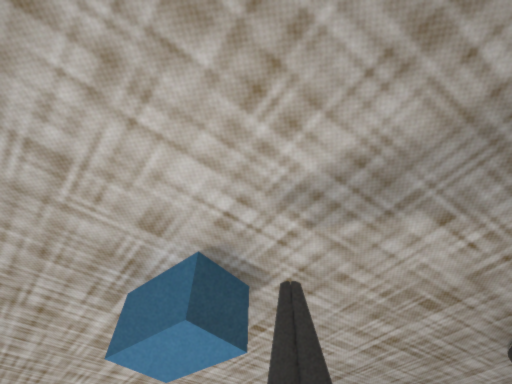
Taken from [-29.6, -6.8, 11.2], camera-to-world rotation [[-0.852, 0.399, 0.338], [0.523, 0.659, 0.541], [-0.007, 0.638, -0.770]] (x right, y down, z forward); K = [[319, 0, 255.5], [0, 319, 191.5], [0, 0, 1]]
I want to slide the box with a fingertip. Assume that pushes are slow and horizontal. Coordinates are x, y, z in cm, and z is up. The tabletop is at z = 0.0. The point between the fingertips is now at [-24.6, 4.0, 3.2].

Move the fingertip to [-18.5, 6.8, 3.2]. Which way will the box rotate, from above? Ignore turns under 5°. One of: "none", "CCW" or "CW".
CW
